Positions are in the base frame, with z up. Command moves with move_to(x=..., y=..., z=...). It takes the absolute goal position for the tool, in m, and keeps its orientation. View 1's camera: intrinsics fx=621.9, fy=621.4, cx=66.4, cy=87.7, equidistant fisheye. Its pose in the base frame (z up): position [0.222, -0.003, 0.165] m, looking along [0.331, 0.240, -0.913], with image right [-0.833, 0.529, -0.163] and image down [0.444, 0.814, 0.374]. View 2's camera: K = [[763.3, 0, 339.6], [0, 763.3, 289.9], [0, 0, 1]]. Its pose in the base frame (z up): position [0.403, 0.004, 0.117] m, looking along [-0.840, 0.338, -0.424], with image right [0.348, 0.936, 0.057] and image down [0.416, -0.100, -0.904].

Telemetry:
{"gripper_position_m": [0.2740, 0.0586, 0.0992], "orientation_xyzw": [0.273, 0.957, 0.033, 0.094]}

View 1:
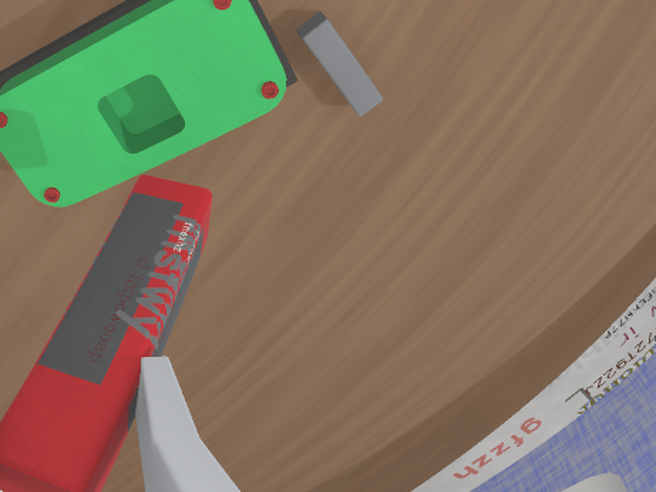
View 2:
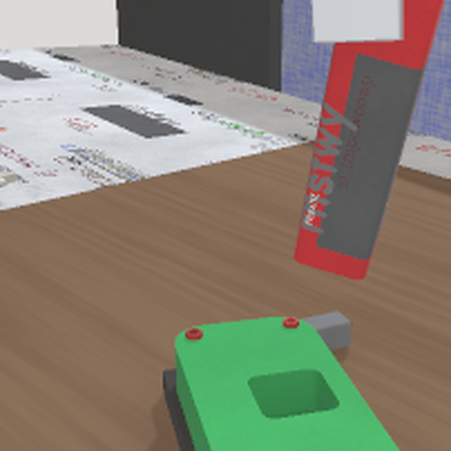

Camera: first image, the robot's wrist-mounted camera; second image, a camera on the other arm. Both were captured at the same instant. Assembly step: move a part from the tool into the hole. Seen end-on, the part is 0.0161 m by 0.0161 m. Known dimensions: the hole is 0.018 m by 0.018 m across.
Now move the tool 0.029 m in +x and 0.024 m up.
move_to(x=0.3030, y=0.0586, z=0.1232)

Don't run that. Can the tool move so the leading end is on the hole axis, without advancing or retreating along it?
move_to(x=0.2784, y=0.0484, z=0.0992)

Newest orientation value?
[0.273, 0.957, 0.033, 0.094]
